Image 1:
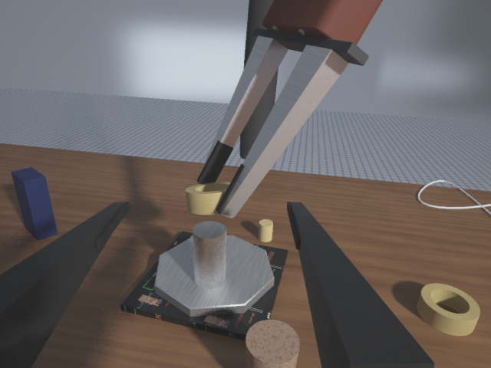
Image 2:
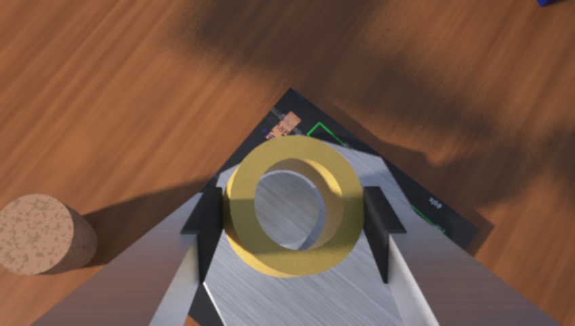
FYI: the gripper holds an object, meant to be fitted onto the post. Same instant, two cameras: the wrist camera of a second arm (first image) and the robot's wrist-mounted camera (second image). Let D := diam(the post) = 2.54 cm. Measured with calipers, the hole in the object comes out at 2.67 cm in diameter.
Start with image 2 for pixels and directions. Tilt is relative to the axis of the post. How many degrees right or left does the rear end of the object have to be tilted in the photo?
14° left.
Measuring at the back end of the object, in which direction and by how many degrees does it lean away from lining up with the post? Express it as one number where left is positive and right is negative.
-14°
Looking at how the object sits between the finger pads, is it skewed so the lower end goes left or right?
left
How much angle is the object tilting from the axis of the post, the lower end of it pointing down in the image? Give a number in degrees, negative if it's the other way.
0
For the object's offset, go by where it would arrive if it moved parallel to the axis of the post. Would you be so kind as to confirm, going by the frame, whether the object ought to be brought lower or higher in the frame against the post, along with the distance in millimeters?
Higher, 4.2 mm
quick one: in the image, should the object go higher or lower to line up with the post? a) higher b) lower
a
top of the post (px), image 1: [209, 229]
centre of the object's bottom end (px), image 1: [214, 207]
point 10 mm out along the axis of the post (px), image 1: [209, 217]
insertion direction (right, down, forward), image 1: [-0.04, 0.92, 0.40]
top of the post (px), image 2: [282, 207]
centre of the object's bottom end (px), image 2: [285, 211]
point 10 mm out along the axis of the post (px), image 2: [283, 202]
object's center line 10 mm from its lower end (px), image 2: [294, 206]
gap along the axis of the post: 18.1 mm
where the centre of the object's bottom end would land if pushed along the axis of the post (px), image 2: [283, 220]
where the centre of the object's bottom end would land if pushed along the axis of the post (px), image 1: [214, 228]
